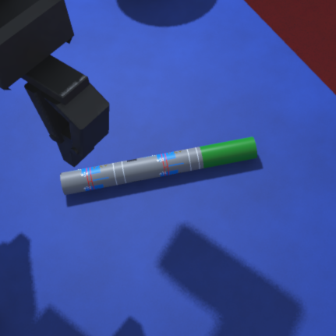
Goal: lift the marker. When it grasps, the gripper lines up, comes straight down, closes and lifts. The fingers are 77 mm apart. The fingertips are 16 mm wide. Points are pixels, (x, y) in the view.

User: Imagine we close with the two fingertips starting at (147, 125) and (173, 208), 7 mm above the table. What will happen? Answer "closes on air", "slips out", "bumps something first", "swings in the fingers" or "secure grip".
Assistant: secure grip
